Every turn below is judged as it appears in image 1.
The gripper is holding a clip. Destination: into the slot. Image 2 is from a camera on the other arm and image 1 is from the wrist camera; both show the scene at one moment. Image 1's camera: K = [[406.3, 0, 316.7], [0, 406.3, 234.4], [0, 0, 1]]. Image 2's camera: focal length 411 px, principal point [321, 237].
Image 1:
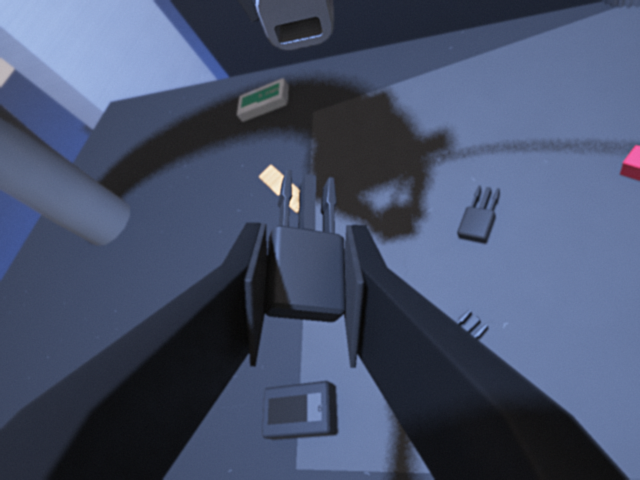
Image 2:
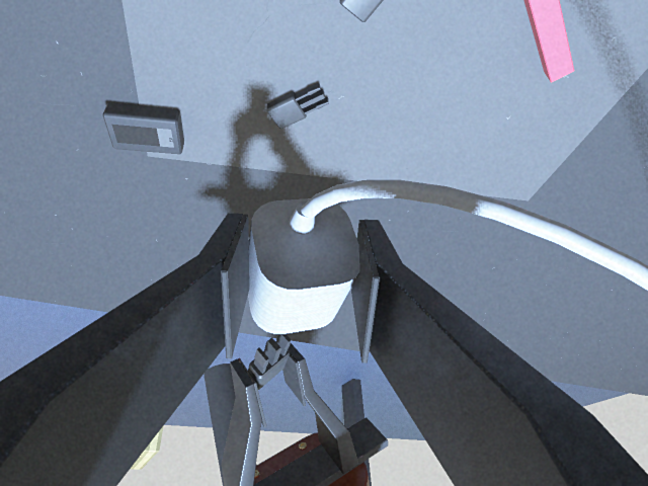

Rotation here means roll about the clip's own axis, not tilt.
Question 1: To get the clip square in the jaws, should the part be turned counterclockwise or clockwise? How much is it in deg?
Counterclockwise, 15°
